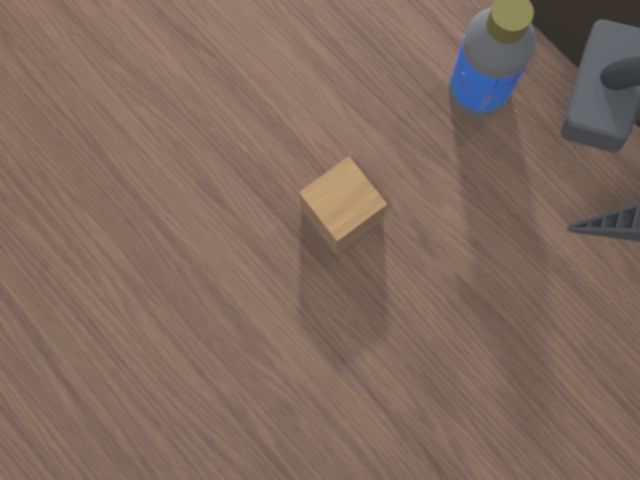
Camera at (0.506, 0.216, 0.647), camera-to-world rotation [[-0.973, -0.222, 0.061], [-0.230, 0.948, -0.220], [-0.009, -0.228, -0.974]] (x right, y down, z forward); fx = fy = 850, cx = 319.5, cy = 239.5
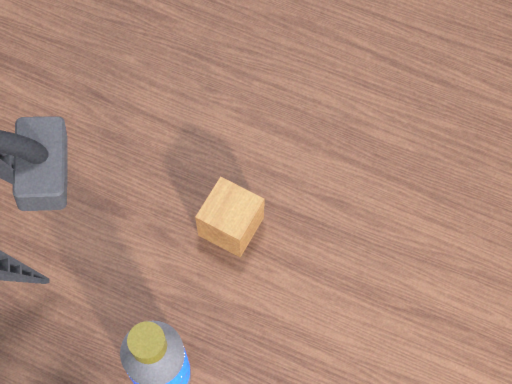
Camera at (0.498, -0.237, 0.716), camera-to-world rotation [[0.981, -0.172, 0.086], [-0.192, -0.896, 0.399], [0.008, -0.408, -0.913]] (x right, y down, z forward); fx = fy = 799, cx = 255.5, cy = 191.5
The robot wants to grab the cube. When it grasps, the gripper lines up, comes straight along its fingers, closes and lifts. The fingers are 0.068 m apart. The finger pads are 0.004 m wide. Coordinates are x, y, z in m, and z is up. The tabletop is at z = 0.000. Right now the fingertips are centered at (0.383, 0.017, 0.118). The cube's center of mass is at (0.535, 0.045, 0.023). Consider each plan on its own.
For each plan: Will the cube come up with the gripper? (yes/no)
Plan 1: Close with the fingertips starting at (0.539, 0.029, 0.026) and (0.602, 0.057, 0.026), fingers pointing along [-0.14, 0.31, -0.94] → no
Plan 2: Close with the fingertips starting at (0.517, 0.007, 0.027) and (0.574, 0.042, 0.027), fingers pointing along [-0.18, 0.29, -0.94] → no
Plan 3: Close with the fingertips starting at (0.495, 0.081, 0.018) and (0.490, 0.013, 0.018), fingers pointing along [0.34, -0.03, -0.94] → no
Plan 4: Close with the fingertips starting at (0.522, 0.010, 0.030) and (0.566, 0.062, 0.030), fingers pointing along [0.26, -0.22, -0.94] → yes
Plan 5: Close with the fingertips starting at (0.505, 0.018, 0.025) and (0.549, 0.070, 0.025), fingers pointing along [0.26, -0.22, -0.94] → yes
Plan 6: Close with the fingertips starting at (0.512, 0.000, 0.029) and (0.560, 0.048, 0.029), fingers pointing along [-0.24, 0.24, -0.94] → no
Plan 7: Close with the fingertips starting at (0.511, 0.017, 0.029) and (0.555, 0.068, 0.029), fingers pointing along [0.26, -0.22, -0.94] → yes
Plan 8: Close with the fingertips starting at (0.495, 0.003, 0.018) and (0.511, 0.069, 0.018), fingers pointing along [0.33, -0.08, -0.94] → no
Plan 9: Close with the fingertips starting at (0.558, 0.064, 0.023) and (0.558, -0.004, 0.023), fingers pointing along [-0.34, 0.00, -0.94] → no
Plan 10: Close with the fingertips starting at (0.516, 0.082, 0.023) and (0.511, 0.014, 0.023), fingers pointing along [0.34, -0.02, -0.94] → no
